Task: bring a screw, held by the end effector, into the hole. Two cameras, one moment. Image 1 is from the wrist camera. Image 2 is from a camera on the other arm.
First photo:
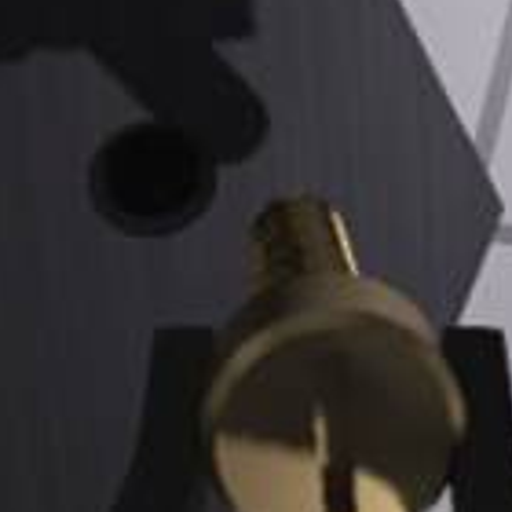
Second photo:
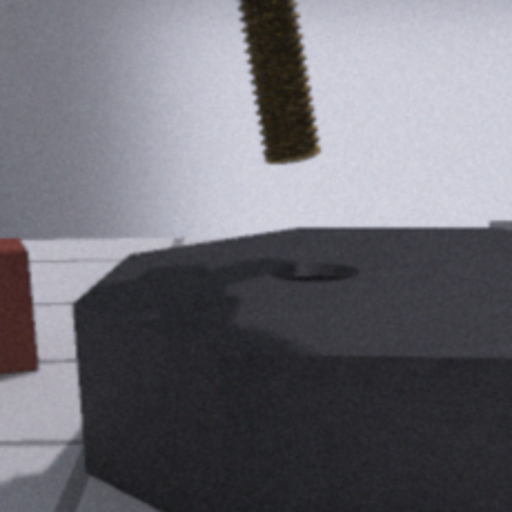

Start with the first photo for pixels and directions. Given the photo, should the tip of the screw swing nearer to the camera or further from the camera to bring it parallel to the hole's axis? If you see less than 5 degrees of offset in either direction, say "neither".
nearer
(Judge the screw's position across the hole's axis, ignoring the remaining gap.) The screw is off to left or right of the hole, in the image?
Right
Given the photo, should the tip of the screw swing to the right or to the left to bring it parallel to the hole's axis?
left
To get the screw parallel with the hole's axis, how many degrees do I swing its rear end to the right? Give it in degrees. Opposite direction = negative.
2
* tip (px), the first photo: (294, 238)
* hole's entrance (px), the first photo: (152, 180)
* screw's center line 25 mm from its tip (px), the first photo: (310, 315)
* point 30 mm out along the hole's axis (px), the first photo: (159, 294)
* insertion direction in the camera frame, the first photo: [-0.14, -0.32, 0.94]
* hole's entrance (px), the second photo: (314, 272)
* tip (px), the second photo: (292, 157)
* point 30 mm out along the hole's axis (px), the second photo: (312, 108)
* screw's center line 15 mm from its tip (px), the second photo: (279, 79)
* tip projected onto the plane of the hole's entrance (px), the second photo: (294, 255)
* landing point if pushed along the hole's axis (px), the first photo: (277, 170)
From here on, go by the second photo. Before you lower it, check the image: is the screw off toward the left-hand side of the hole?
Yes
